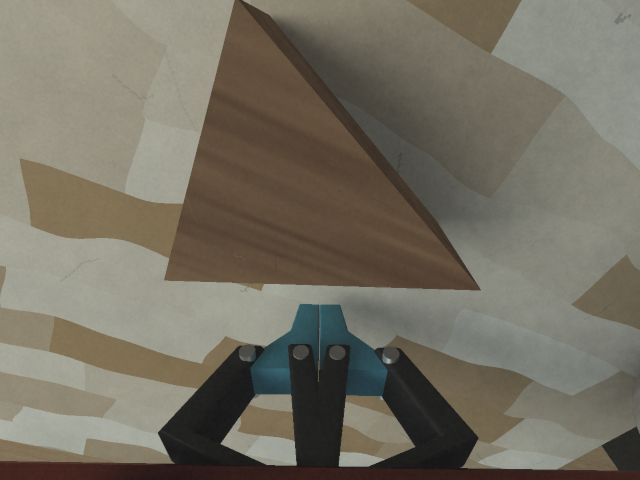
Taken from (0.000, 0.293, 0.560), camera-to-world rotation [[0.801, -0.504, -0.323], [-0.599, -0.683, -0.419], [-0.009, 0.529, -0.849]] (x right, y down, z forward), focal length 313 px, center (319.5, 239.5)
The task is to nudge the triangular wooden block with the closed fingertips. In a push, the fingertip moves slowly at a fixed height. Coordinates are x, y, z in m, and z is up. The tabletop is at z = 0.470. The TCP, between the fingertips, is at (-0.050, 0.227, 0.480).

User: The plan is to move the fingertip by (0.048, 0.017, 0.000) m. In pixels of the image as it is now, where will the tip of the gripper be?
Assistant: (418, 209)

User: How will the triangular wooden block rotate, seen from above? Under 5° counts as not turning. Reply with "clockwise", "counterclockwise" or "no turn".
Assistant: counterclockwise
